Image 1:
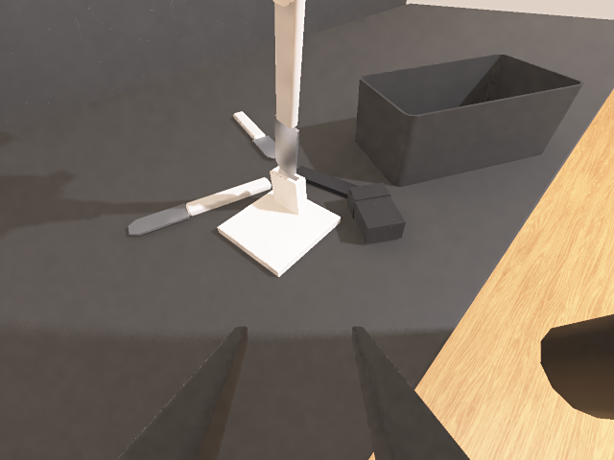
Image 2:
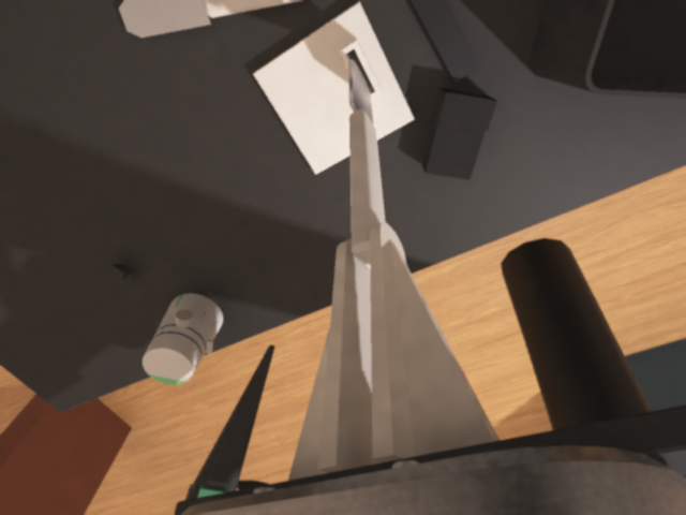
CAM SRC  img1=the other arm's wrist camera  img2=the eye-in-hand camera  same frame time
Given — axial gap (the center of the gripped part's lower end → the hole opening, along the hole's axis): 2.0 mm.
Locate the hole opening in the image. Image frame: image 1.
(287, 174)

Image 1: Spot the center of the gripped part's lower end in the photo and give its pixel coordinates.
(285, 172)

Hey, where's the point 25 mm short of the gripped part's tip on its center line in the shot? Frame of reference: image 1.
(286, 152)

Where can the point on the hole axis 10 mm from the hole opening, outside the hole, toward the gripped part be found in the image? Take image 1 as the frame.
(286, 164)

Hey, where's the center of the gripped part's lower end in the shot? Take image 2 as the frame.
(359, 71)

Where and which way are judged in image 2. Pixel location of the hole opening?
(360, 73)

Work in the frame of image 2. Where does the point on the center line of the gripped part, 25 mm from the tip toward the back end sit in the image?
(360, 92)

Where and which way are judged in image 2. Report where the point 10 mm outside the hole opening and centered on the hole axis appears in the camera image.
(361, 75)

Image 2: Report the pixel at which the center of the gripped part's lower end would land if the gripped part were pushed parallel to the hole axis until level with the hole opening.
(359, 71)

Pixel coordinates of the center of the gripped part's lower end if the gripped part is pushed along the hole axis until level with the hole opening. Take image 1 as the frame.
(285, 174)

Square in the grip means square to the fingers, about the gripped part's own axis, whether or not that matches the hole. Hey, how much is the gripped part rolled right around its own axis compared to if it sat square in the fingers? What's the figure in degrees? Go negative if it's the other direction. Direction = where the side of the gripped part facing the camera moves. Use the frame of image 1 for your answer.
-6

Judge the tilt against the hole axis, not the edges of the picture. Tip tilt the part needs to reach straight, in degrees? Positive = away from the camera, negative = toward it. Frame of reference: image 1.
-18°

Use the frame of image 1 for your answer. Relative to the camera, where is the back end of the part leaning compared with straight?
Toward the camera

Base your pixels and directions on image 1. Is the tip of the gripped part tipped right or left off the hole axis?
left

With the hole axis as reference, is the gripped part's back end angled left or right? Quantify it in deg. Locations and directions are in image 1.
5 degrees right
